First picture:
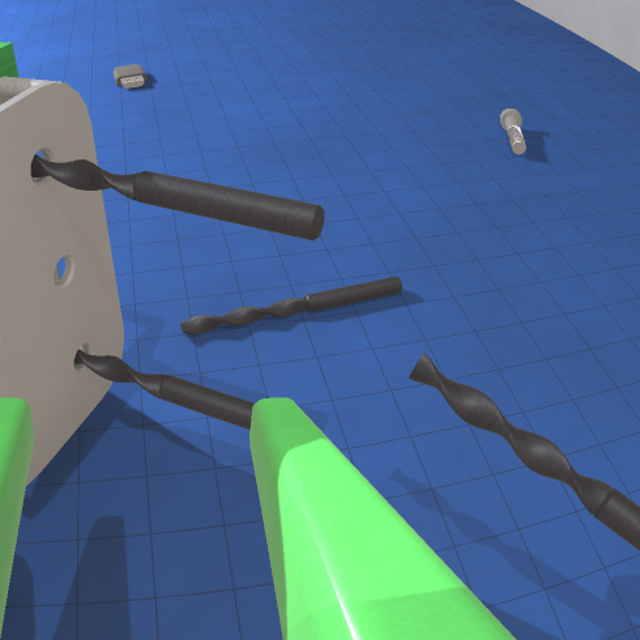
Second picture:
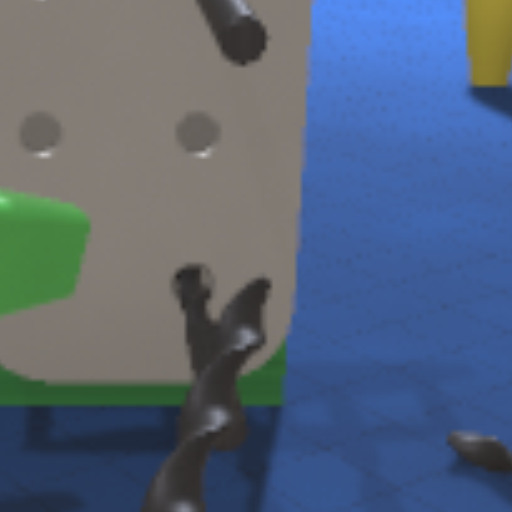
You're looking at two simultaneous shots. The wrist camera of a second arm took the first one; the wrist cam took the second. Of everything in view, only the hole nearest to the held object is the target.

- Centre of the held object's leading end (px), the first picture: (416,365)
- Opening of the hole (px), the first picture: (64,271)
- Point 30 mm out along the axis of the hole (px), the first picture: (174,304)
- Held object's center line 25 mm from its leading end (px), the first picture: (519,440)
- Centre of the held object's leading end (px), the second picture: (255,296)
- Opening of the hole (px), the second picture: (198,134)
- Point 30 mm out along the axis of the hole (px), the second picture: (213,182)
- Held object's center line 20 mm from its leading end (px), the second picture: (220,387)
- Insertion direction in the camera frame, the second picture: [0.00, -0.37, 0.93]
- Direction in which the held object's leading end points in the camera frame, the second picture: [0.30, -0.51, 0.80]
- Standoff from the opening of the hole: 8.31 cm
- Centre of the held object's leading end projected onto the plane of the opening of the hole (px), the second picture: (199,128)
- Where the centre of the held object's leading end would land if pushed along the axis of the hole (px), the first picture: (64,267)

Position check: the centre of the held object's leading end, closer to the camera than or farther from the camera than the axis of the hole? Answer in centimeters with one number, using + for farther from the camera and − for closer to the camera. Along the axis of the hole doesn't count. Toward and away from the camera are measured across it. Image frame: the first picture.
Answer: -0.07

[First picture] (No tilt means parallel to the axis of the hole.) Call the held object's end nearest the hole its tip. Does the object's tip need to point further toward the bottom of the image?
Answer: Yes

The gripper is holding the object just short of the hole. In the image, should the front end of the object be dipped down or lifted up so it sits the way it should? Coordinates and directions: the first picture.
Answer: down

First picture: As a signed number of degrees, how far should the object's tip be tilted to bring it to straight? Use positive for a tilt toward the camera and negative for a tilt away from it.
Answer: +5°

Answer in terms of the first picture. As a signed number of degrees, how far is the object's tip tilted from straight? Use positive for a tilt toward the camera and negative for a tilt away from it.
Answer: -5°
